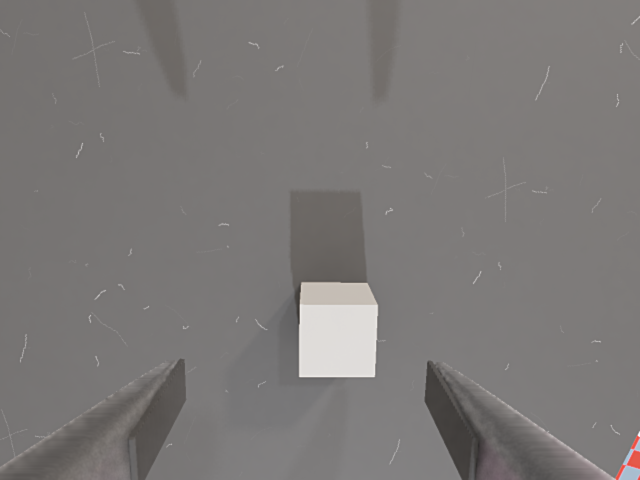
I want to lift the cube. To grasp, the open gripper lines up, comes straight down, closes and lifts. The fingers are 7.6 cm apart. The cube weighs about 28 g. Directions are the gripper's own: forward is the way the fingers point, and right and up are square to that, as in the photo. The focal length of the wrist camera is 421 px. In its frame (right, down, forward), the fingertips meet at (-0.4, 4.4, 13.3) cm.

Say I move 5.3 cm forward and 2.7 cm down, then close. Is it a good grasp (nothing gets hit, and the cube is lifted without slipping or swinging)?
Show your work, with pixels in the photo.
Open fingertips: (221, 374) and (389, 375)
Their height above the table: 1.8 cm
Way in: clear.
The fingers overlap it by 1.4 cm from their tips.
They only catch its edge, so the first finger pushes it aside.
Answer: No.

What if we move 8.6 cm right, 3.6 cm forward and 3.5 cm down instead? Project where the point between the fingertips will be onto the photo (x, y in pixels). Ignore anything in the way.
(510, 414)

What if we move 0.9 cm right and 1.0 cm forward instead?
(332, 365)

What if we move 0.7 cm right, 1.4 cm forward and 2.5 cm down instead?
(326, 422)

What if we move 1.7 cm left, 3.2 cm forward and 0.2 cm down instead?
(263, 343)
